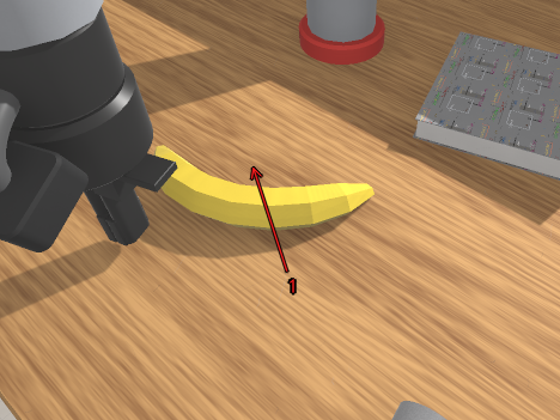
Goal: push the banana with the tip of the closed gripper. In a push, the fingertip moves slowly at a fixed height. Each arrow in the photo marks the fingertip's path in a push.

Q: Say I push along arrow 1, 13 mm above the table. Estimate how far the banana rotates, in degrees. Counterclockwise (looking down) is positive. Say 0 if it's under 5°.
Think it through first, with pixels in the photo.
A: The push goes from (286, 271) to (253, 168).
In the photo, it goes mostly up.
The center of mass is at (243, 195).
The push's line passes right of the center of mass.
Pushing up, right of the center of mass, turns it counterclockwise.
Answer: 33
